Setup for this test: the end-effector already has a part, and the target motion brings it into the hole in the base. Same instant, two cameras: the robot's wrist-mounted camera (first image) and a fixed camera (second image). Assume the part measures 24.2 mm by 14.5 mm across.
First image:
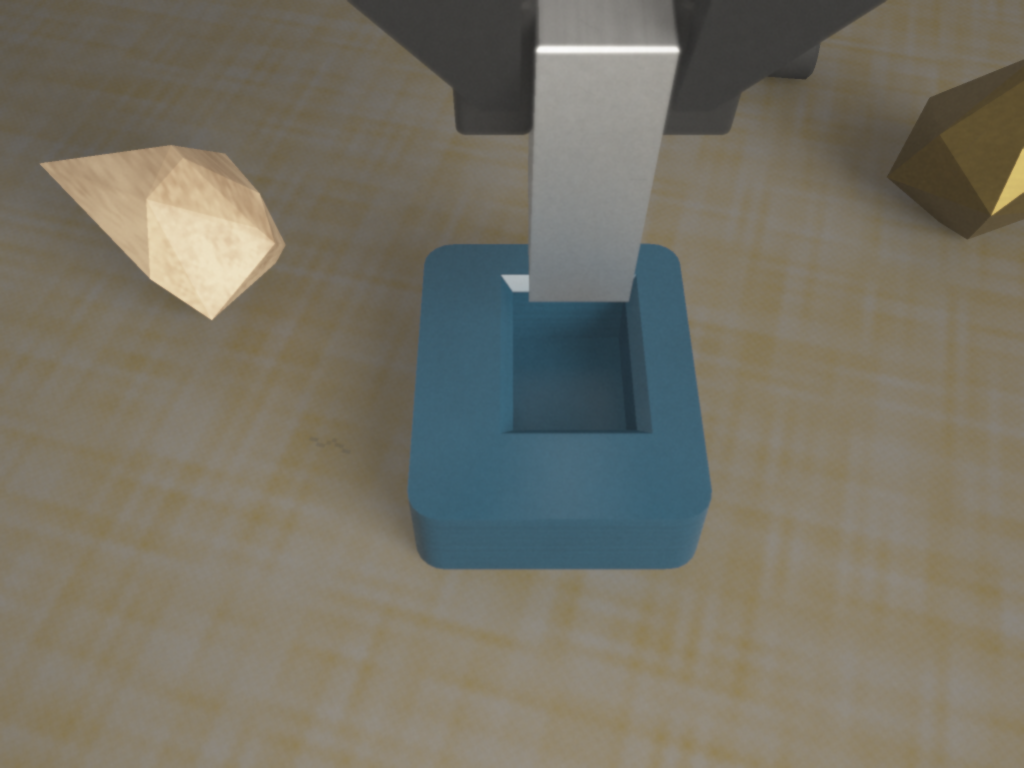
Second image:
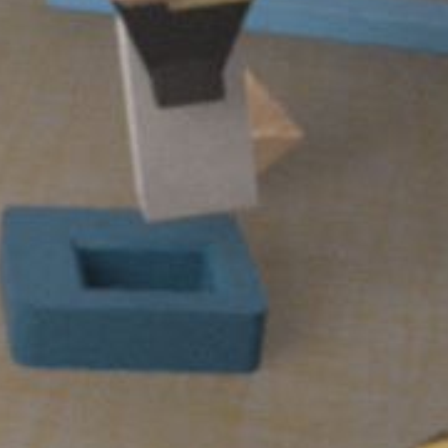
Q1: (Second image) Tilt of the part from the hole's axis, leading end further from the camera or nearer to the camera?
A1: further
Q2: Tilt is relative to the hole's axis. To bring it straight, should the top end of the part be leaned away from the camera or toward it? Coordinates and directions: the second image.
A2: Lean it 3 degrees away from the camera.
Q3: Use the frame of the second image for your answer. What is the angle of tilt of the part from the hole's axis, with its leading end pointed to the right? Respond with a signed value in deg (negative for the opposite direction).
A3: 11
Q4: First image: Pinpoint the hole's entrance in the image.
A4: [572, 349]
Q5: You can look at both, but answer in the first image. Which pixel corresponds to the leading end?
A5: [576, 233]
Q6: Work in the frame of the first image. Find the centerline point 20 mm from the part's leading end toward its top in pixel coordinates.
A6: [584, 147]
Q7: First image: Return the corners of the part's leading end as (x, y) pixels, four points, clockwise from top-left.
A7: [527, 169], [620, 169], [628, 302], [529, 302]
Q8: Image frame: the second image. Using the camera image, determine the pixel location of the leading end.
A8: [196, 198]
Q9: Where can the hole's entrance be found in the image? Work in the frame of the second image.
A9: [148, 264]
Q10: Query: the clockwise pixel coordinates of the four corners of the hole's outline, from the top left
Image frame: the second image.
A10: [79, 240], [206, 244], [220, 288], [89, 284]
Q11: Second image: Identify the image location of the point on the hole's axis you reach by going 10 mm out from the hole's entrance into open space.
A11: [153, 224]
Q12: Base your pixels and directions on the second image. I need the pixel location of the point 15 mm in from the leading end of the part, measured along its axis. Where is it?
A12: [190, 138]
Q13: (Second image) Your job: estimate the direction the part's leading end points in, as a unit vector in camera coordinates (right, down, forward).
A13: [0.15, 0.92, 0.36]
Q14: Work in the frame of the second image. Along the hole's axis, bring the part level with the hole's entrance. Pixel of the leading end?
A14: [188, 265]
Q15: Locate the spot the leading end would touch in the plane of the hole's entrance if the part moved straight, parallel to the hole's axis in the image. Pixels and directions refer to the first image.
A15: [571, 308]
